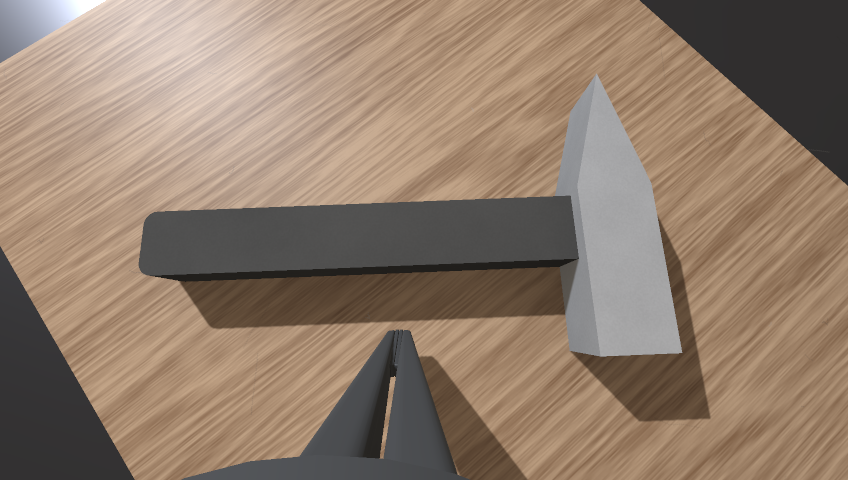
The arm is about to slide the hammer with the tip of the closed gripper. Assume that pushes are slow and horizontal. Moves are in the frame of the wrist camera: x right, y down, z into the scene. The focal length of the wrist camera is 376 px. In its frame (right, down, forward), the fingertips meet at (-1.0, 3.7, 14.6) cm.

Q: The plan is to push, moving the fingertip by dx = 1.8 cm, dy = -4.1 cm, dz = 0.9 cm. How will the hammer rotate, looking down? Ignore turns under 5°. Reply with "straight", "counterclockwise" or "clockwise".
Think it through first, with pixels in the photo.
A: The push goes from (399, 334) to (444, 228).
In the photo, it goes mostly up.
The center of mass is at (581, 238).
The push's line passes left of the center of mass.
Pushing up, left of the center of mass, turns it clockwise.
Answer: clockwise

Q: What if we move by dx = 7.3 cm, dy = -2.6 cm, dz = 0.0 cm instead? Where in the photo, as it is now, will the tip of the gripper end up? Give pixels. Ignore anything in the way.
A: (586, 268)
